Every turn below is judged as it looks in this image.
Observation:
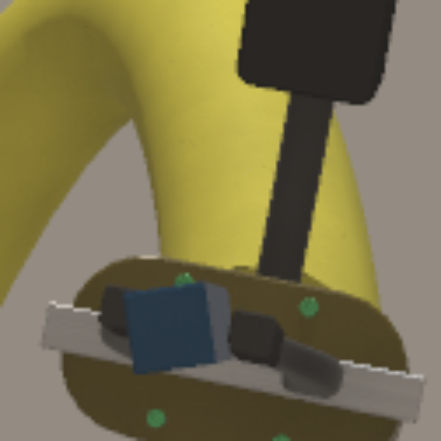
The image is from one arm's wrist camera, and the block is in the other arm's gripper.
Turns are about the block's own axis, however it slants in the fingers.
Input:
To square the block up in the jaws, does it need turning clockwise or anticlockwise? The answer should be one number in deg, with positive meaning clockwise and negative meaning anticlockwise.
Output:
19
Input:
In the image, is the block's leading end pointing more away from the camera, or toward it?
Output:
toward
